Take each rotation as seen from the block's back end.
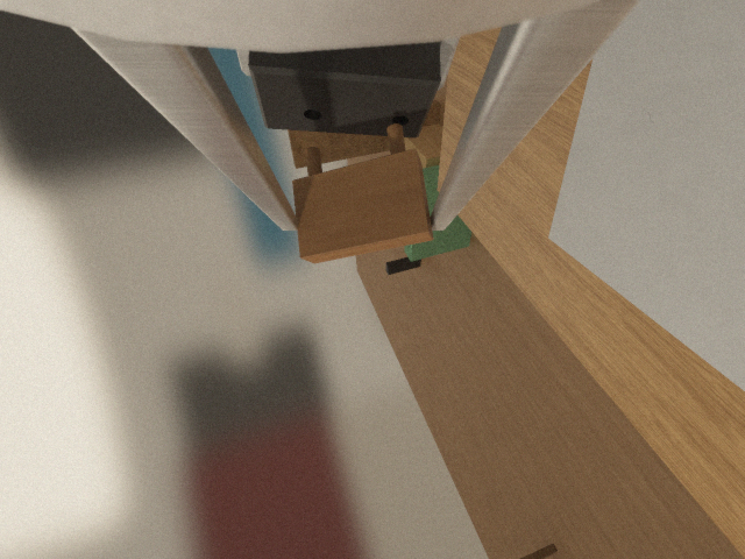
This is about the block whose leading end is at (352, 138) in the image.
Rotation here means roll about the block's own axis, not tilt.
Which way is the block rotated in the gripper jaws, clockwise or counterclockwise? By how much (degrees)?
Counterclockwise, 17 deg
